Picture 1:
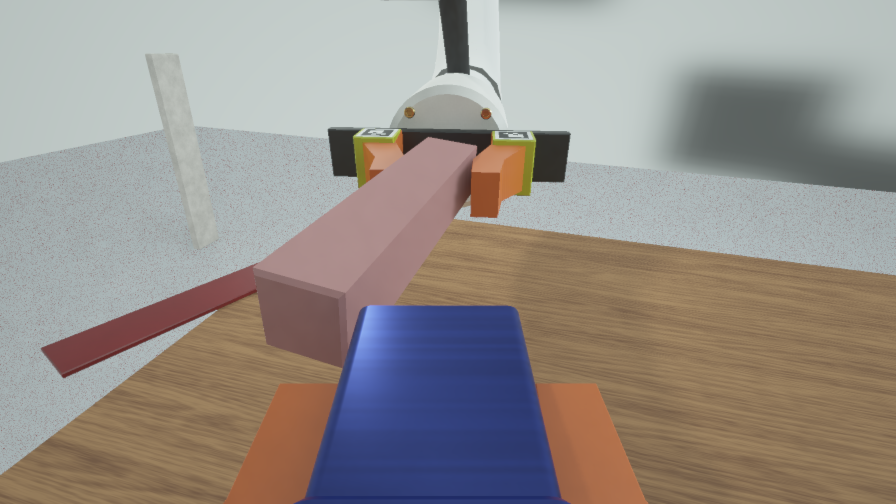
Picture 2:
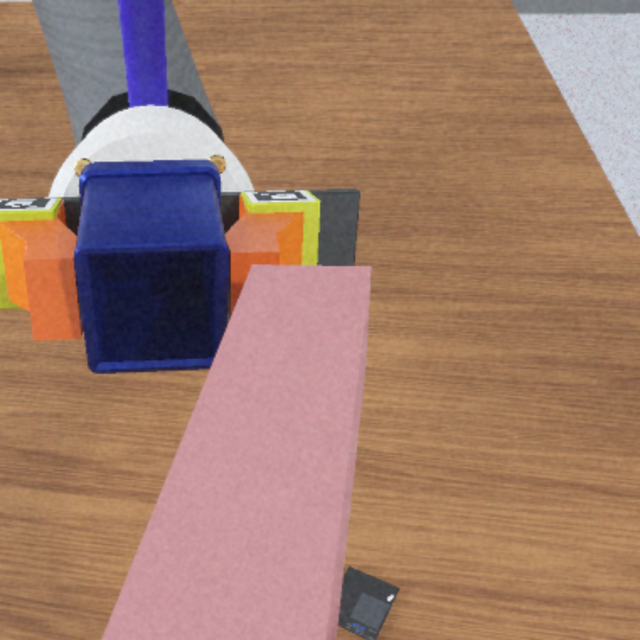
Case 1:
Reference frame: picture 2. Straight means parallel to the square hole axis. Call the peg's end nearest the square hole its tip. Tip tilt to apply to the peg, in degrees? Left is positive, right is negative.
+17°
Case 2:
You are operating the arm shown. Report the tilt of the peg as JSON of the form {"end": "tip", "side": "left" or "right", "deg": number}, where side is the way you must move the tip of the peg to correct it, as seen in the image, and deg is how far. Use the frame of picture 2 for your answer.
{"end": "tip", "side": "left", "deg": 17}
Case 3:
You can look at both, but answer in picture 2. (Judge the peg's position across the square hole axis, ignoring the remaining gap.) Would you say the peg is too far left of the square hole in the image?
No
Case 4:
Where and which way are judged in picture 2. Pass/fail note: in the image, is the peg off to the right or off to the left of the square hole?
Off to the right
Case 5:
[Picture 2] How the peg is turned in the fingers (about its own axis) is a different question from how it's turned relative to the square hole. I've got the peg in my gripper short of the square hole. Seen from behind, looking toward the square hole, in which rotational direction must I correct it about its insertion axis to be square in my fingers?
Clockwise
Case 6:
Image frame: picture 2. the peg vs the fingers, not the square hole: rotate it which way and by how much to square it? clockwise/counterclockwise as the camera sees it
clockwise, 5°
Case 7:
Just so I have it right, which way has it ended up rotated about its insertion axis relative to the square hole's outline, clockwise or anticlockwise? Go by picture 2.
Anticlockwise
